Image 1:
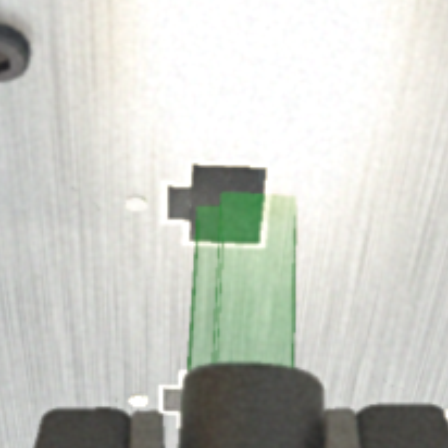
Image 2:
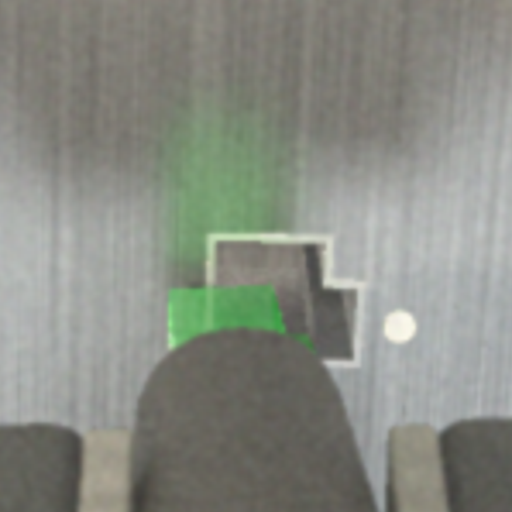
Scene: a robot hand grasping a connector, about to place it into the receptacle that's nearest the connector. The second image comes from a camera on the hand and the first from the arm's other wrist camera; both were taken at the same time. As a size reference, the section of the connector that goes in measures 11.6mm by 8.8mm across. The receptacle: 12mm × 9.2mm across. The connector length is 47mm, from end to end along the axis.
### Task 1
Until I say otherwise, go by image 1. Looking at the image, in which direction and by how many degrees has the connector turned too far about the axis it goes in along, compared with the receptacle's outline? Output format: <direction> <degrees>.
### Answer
counterclockwise 3
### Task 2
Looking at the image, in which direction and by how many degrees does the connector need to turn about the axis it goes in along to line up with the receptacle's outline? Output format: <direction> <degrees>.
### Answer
clockwise 3
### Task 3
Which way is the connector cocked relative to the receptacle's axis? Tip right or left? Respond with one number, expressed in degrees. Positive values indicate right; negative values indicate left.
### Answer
2
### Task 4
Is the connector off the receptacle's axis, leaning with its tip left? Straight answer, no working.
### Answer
no
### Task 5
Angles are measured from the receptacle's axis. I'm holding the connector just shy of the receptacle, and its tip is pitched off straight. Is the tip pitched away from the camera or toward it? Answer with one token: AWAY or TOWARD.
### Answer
TOWARD
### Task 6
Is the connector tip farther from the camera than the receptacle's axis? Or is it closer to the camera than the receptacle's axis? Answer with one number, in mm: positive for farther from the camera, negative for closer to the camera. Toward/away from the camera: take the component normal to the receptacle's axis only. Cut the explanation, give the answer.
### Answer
-2
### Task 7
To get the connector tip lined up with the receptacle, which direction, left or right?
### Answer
left
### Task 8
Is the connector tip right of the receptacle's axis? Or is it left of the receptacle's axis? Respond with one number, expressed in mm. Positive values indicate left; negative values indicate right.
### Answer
-3
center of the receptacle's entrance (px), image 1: (226, 205)
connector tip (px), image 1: (258, 216)
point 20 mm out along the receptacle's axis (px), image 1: (223, 407)
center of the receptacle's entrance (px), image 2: (266, 322)
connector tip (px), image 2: (223, 376)
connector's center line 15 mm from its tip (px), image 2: (241, 484)
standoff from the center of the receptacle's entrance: 3 mm
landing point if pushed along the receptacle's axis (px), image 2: (221, 349)
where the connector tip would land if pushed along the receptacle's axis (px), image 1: (258, 192)
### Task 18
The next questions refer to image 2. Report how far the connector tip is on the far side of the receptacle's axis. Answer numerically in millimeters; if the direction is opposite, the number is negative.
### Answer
2
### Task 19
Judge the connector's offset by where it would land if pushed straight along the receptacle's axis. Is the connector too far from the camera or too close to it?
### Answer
Too far from the camera, by 2 mm.
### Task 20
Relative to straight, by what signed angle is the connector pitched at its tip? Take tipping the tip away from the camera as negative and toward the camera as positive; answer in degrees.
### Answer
-15°
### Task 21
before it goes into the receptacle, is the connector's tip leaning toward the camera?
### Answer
no
